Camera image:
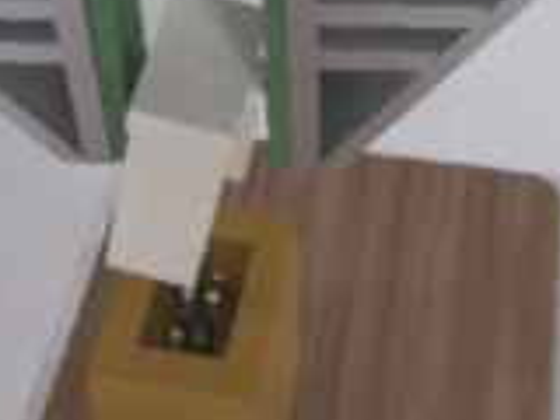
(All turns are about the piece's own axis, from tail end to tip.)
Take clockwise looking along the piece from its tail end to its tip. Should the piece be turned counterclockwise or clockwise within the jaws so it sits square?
Counterclockwise

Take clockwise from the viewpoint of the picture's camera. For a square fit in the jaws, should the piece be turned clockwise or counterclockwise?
Counterclockwise
